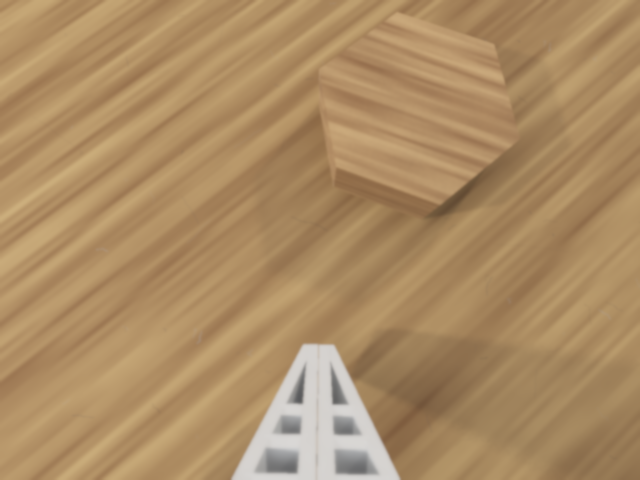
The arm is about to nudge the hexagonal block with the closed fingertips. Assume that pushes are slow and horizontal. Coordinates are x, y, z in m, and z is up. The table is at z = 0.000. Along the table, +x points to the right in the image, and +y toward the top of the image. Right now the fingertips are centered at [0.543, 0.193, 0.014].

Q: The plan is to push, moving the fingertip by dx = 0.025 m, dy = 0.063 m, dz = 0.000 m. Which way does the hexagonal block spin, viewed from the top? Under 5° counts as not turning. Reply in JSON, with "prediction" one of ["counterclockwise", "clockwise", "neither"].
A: {"prediction": "neither"}

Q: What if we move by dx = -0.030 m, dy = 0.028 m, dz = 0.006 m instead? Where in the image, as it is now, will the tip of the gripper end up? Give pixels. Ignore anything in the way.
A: [211, 265]
